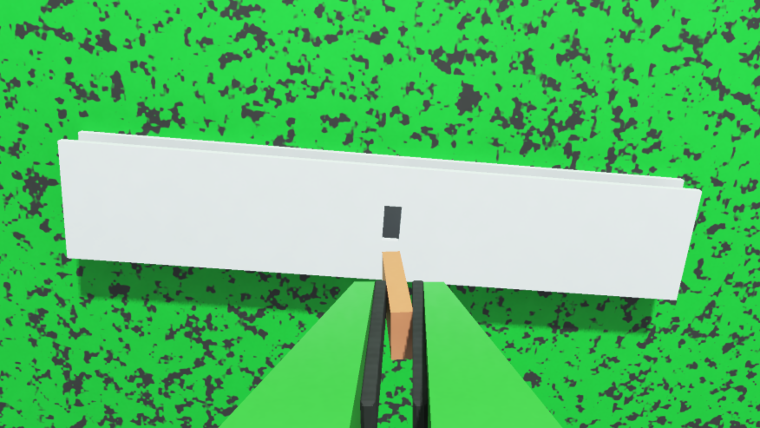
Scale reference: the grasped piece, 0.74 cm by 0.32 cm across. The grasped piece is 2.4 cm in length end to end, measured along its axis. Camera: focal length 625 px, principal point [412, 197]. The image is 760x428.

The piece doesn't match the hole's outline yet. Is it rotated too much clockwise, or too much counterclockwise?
It's rotated too much counterclockwise.
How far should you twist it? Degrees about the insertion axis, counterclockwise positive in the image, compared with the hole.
-5
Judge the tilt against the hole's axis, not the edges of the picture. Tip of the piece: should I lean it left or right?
Right.
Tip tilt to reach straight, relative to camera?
2° toward the camera.
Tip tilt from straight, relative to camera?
2° away from the camera.
